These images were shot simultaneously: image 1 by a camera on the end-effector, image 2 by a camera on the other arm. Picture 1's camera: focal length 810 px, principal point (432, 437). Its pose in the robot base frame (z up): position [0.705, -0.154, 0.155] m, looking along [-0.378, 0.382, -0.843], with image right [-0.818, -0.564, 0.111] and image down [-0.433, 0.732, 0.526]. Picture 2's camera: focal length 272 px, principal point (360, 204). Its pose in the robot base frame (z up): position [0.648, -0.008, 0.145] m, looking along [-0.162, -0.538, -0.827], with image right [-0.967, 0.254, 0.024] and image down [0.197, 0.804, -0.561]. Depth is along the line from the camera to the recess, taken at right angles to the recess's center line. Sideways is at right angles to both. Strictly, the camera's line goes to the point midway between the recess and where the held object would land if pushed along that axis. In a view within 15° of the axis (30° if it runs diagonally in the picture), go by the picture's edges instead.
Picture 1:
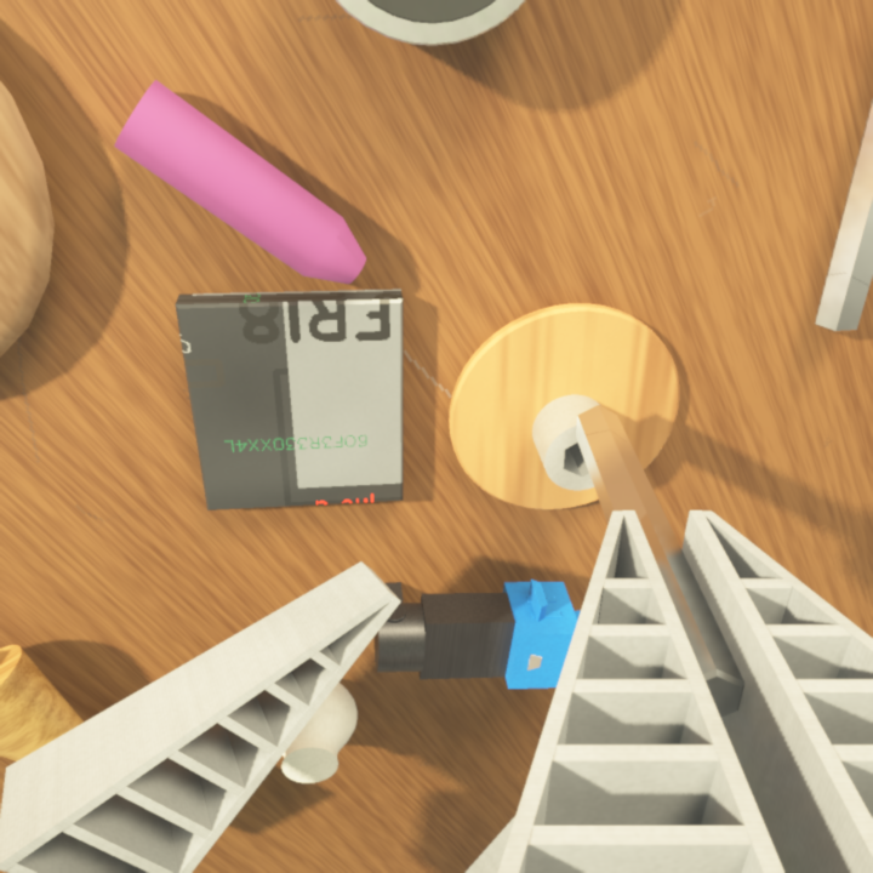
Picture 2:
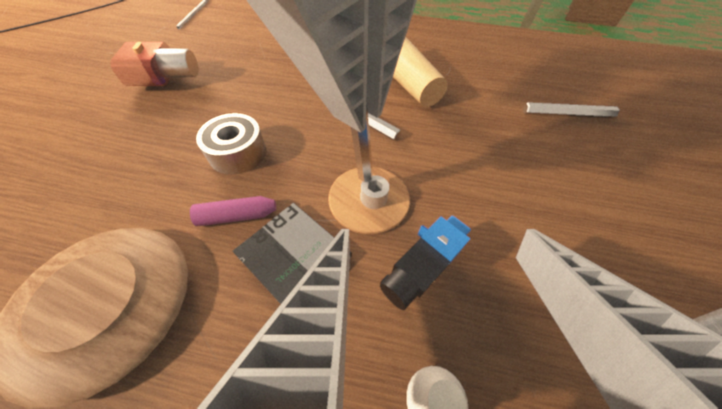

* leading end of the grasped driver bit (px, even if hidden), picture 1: (595, 423)
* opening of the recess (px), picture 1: (584, 457)
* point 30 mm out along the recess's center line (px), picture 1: (628, 547)
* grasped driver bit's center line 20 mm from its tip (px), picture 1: (616, 473)
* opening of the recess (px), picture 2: (375, 186)
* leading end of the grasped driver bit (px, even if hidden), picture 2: (365, 176)
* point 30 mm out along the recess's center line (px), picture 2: (379, 150)
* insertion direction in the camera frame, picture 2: [-0.02, 0.56, 0.83]
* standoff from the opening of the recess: 0.6 mm
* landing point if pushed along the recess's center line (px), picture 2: (365, 177)
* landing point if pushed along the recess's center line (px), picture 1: (594, 422)

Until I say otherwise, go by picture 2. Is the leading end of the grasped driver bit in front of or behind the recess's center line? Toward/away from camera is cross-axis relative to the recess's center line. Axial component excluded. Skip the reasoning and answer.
behind

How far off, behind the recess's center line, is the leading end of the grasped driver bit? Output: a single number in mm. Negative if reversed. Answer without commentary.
6.2

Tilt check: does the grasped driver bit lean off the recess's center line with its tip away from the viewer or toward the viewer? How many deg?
2° away

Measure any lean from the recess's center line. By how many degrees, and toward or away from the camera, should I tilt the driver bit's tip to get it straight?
2 degrees, toward the camera.

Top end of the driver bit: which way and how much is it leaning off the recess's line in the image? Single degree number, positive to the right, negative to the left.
-6°

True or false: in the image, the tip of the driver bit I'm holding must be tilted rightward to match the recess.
False

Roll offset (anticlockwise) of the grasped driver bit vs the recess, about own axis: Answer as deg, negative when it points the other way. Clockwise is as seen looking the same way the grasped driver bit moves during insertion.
-2

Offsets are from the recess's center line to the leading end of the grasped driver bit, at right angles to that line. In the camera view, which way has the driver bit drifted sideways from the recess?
To the left

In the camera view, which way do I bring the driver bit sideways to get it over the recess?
To the right

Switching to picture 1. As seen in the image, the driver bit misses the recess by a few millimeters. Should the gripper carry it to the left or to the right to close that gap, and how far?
To the left, 5.4 mm

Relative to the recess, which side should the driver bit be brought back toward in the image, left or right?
Left
